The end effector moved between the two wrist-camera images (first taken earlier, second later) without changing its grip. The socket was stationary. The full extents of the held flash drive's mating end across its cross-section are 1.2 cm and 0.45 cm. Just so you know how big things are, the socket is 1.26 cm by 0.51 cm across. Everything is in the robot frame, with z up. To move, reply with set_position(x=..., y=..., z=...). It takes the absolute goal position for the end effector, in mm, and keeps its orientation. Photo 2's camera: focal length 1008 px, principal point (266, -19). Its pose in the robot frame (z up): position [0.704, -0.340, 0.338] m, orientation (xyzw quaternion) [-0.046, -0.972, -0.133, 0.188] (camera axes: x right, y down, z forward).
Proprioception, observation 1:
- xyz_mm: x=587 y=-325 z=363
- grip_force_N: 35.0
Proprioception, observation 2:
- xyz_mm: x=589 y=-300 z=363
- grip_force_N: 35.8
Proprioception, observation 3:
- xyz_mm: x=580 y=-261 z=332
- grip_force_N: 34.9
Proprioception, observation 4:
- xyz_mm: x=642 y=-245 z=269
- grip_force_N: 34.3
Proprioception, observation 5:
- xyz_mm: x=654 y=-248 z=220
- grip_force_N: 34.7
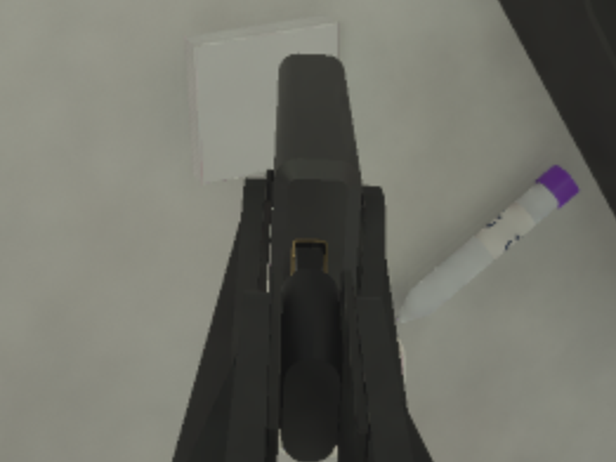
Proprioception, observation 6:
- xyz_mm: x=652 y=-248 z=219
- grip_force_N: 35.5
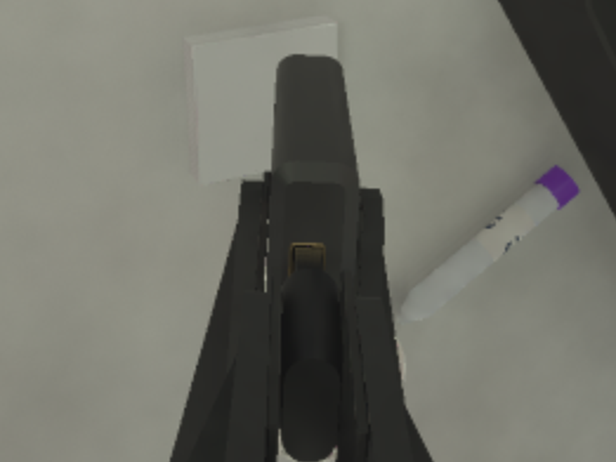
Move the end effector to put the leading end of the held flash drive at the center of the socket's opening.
set_position(x=652, y=-248, z=219)
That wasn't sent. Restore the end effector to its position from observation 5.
set_position(x=654, y=-248, z=220)
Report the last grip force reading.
35.5 N
